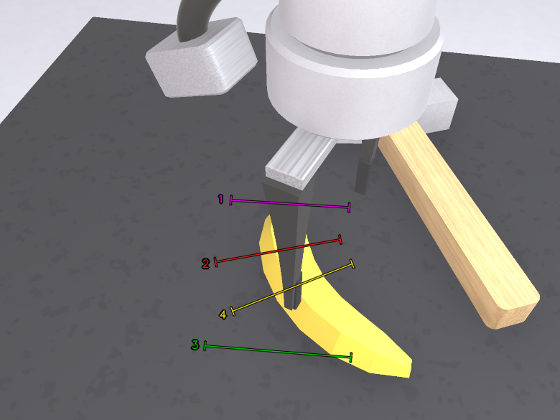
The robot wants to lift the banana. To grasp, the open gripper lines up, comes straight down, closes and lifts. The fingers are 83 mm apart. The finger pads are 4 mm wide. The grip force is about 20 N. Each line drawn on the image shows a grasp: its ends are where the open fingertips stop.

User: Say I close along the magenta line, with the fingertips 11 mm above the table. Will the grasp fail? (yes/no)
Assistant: yes
